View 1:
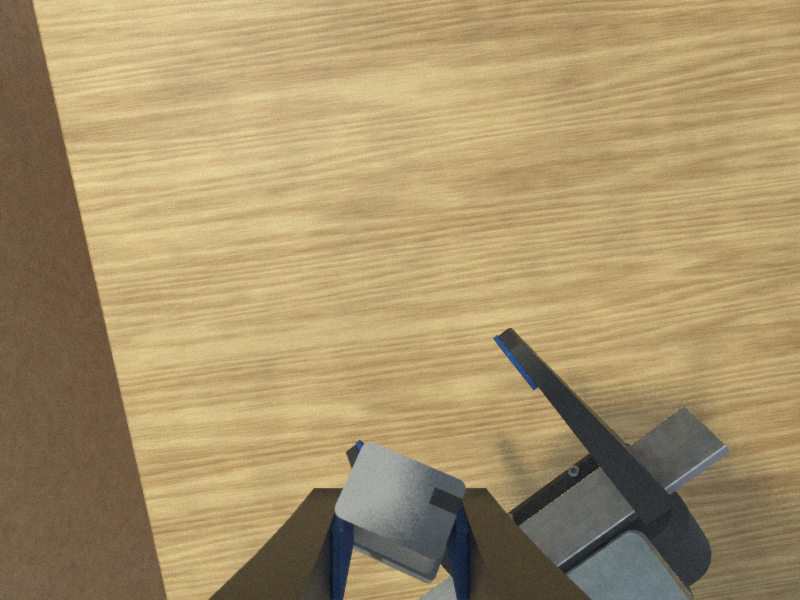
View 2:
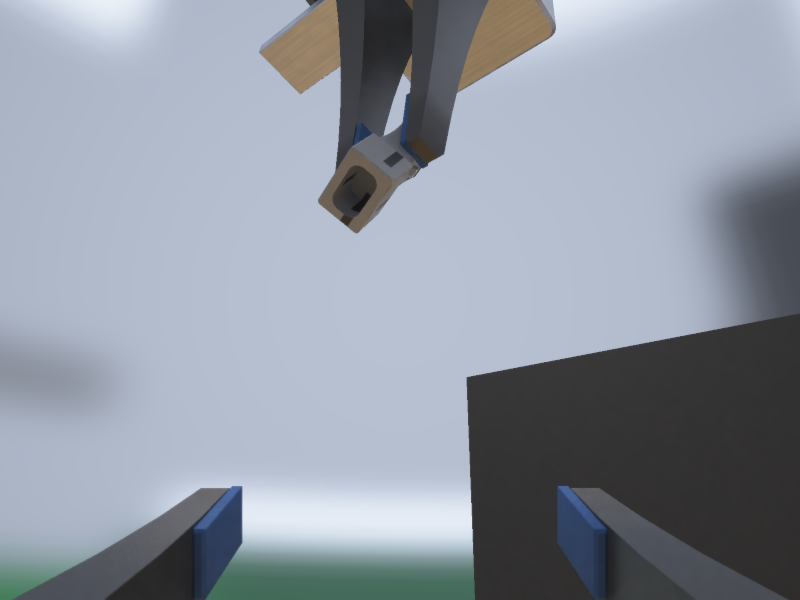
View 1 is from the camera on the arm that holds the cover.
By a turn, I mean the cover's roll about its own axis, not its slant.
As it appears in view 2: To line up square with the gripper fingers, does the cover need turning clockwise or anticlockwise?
Clockwise
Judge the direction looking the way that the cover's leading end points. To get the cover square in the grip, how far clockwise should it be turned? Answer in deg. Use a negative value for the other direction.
-23
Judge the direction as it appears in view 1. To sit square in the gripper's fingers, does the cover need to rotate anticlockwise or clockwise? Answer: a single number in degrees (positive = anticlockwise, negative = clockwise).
23
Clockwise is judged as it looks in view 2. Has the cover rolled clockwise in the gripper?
No
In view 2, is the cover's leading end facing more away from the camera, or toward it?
Toward
